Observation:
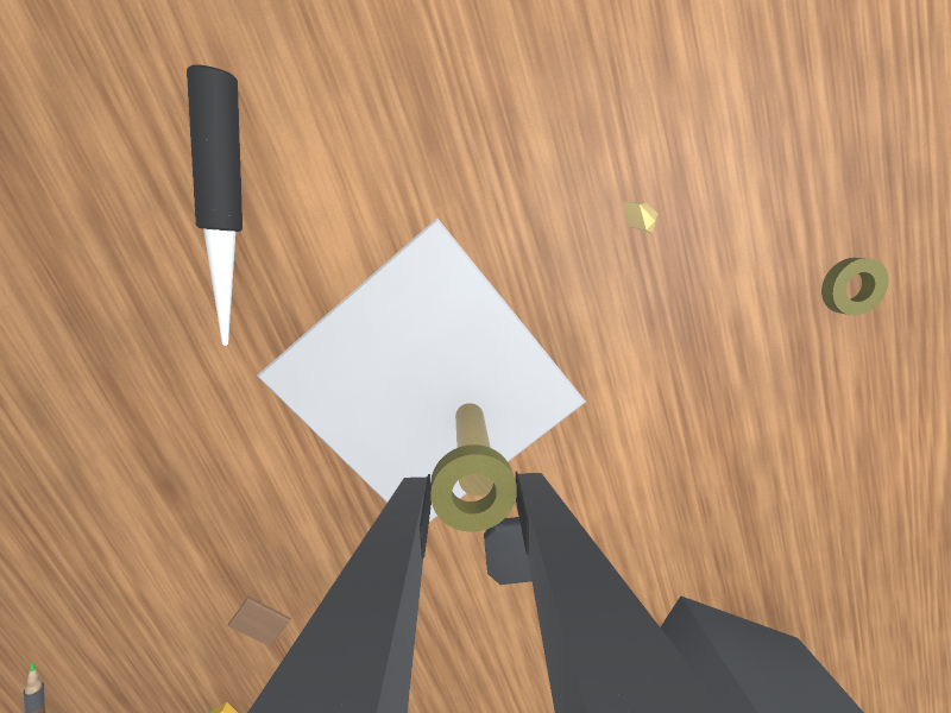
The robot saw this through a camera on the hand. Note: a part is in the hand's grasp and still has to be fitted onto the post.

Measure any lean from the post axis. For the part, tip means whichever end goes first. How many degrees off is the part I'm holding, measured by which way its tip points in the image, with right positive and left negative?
-2°
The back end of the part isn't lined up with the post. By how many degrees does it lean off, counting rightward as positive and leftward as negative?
+2°
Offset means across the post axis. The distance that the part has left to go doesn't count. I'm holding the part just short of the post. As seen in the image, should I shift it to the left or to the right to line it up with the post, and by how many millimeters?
To the right, 2.0 mm
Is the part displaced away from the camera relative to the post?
No
